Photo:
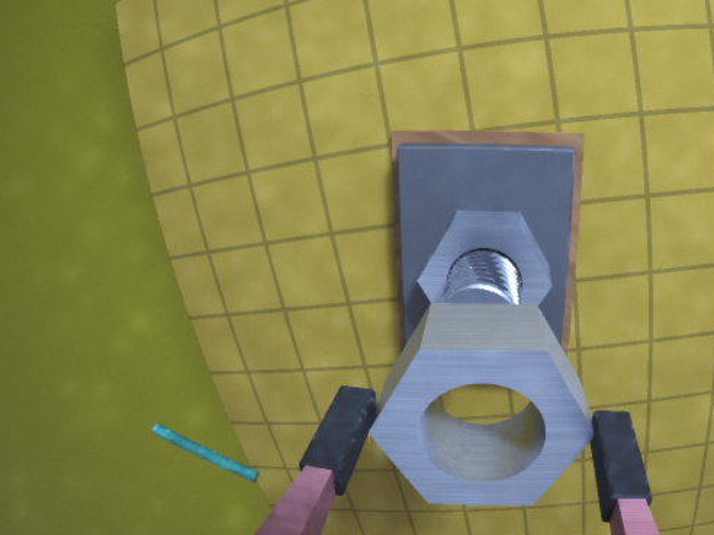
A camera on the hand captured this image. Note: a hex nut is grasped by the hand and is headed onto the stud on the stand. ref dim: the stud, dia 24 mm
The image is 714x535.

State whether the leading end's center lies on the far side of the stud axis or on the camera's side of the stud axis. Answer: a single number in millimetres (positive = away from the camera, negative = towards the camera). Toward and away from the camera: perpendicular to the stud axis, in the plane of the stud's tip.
-0.4
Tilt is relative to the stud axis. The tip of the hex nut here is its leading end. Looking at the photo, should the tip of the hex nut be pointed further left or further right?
It should be pointed further right.
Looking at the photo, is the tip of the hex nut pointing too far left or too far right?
It's pointing too far left.
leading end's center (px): (483, 380)
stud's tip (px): (477, 324)
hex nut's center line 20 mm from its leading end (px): (482, 435)
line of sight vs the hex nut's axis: 32.3 degrees
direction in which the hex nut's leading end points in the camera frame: [0.06, -0.34, 0.94]
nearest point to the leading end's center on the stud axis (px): (468, 380)
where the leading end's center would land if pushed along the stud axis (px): (489, 324)
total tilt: 3.3 degrees
